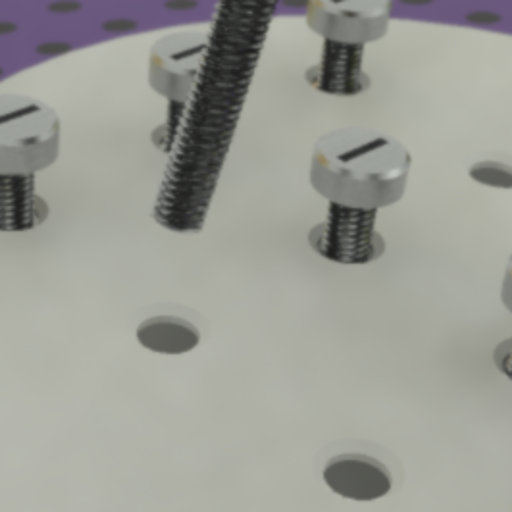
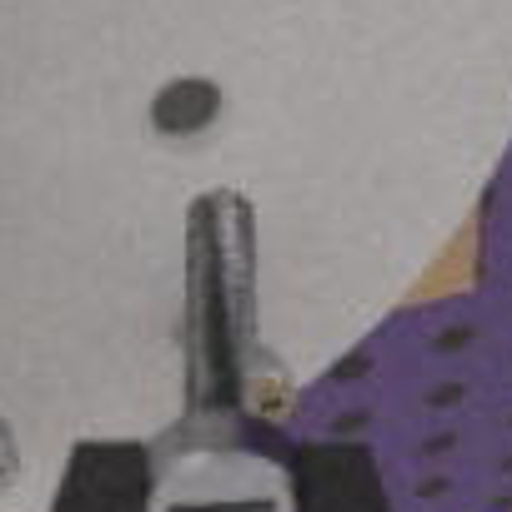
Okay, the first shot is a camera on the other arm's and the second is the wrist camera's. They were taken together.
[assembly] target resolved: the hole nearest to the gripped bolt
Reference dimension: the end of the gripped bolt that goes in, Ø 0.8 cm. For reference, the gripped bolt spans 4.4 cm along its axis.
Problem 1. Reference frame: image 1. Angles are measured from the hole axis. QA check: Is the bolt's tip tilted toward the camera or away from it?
The tip is tilted 9° toward the camera.
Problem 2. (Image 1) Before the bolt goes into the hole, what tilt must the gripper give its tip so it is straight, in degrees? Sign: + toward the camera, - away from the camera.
-9°
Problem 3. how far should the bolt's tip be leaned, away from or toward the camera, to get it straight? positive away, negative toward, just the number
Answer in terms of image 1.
+9°
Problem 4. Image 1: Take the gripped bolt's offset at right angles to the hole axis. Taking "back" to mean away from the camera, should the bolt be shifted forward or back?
forward
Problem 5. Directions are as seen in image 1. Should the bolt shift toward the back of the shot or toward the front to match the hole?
Toward the front
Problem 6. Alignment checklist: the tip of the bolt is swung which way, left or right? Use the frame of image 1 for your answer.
left
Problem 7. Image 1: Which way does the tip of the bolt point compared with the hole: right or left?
Left
